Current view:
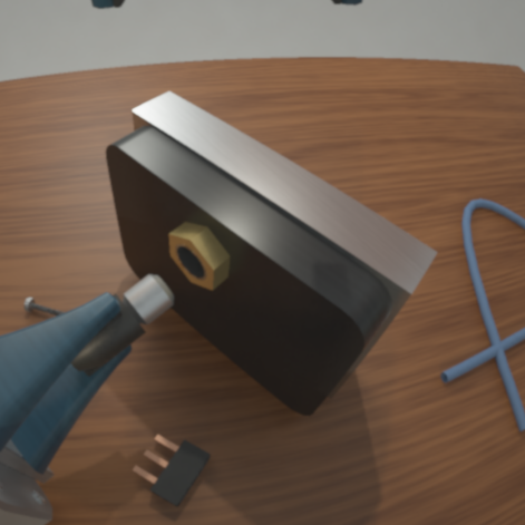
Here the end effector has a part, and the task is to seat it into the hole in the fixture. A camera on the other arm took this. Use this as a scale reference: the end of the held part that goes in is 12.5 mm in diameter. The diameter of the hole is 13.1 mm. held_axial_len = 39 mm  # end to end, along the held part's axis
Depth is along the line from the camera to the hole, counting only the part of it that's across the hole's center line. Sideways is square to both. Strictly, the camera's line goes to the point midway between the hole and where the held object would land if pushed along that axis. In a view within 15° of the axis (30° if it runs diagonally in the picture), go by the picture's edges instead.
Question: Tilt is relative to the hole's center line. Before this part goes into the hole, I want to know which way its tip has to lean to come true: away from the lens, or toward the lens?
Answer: Away from the lens

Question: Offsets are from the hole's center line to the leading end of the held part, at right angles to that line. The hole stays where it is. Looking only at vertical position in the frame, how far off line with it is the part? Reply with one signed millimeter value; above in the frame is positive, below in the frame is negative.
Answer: -1 mm

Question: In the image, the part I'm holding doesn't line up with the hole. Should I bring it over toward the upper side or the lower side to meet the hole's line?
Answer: upper

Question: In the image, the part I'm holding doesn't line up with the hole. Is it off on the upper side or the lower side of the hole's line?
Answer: lower
